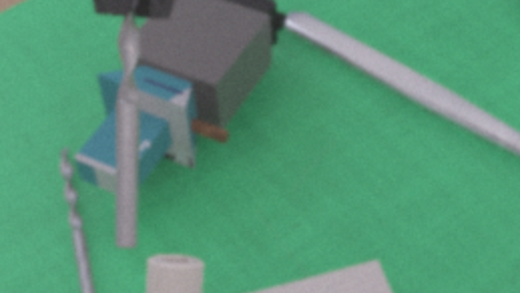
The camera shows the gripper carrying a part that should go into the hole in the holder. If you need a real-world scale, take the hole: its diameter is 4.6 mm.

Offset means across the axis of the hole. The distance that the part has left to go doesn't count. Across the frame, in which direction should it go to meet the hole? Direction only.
right
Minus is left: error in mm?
-8.2 mm
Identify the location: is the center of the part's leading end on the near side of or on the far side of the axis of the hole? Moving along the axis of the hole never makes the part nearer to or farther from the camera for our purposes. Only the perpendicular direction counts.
far side
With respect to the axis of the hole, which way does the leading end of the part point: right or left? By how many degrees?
right, 2°
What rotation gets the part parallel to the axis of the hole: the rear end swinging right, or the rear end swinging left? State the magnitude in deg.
right, 2°
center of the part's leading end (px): (126, 247)
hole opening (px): (175, 259)
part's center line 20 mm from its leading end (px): (128, 125)
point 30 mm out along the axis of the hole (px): (188, 68)
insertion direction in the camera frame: [-0.07, 0.97, 0.23]
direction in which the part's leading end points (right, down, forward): [-0.04, 0.97, 0.24]
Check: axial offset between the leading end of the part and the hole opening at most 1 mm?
yes
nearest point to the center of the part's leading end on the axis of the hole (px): (176, 258)
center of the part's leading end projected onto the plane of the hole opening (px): (126, 248)
